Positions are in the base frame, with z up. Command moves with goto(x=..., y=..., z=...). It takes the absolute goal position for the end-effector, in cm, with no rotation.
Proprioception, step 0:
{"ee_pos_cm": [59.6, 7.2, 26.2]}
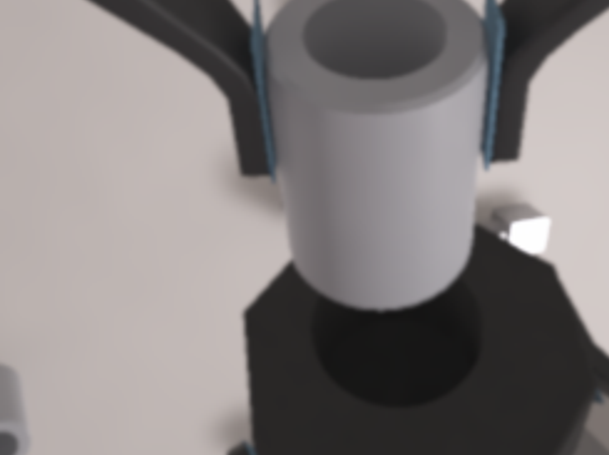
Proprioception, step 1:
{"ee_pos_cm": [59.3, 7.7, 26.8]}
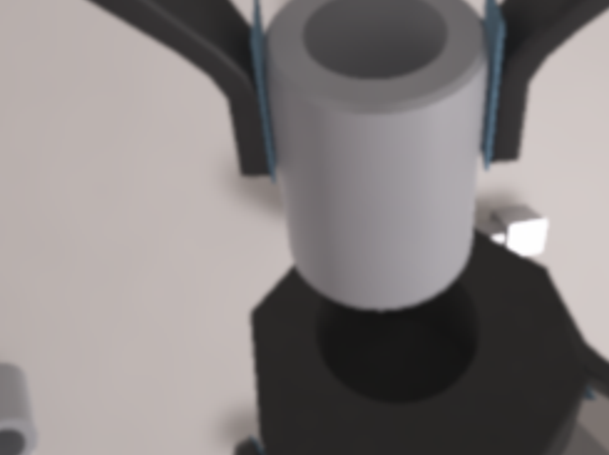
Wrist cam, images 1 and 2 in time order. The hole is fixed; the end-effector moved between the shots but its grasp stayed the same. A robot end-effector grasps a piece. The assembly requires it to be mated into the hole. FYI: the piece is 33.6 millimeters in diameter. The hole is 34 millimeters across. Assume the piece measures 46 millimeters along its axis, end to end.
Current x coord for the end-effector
59.3 cm
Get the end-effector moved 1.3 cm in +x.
goto(x=60.6, y=7.7, z=26.8)
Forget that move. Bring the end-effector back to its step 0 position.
goto(x=59.6, y=7.2, z=26.2)
